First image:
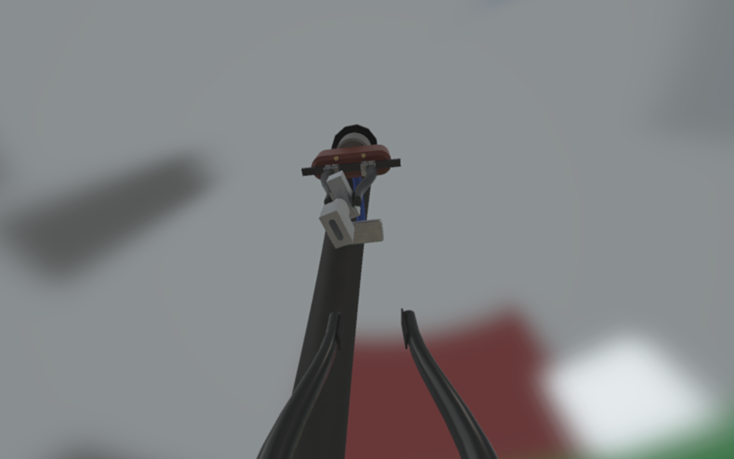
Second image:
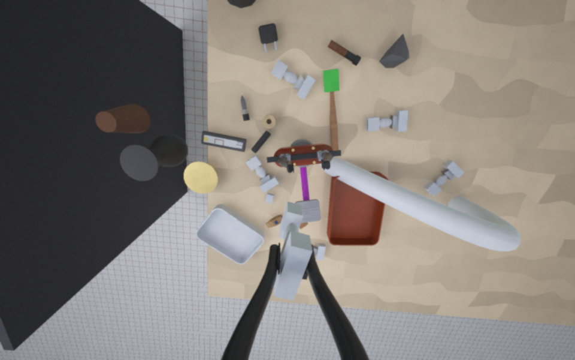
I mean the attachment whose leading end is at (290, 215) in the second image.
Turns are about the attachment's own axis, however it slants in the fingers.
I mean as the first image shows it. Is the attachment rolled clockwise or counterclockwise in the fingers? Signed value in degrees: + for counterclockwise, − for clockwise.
18
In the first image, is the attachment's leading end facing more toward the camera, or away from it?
toward
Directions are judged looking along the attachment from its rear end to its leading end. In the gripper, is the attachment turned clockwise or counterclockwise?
clockwise
